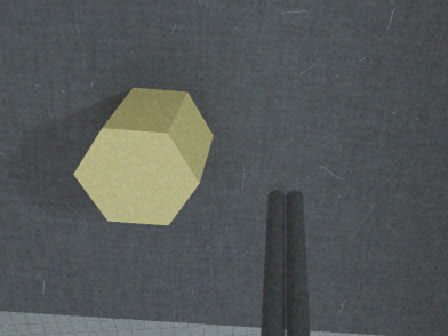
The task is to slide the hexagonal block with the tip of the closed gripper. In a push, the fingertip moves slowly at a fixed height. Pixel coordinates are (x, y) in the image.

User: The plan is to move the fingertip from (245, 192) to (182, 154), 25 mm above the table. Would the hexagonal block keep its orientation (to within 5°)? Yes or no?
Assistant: No
